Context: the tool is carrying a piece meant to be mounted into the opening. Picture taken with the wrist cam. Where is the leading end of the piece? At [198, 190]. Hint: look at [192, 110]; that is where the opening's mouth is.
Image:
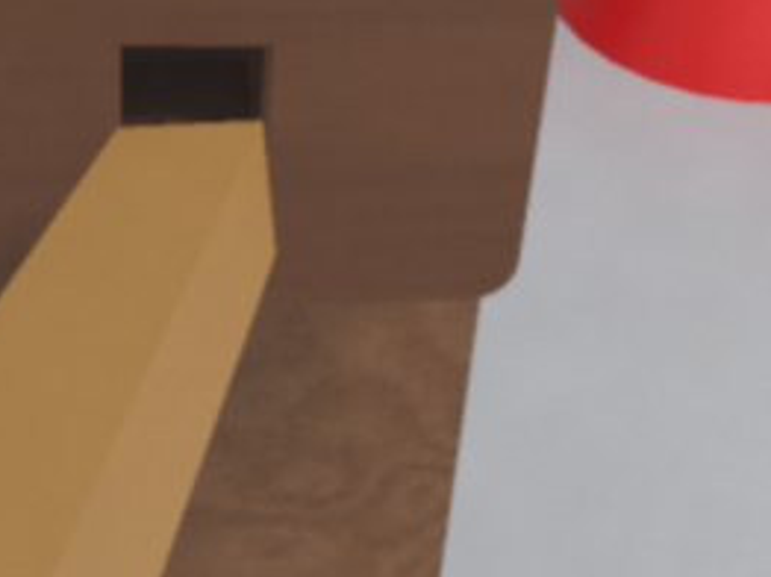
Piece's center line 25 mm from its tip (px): [128, 326]
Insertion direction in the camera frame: [-0.22, -0.47, 0.86]
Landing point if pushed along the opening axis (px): [194, 119]
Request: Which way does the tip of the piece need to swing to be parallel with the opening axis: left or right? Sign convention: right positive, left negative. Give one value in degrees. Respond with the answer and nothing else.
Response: -13
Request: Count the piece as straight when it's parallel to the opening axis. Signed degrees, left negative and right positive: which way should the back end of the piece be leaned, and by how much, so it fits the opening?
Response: +13°
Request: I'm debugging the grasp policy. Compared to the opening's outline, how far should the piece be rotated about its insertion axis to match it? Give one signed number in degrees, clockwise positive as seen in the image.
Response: 9°
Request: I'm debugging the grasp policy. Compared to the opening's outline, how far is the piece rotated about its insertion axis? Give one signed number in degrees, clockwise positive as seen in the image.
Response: -9°
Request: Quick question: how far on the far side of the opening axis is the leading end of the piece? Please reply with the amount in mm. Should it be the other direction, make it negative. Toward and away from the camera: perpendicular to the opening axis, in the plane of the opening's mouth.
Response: 1.0
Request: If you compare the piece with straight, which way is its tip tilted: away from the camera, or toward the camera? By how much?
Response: Away from the camera, 14 degrees
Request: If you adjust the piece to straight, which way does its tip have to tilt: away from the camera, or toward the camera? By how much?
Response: Toward the camera, 14 degrees
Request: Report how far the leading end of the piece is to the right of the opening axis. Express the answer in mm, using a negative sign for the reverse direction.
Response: 0.1
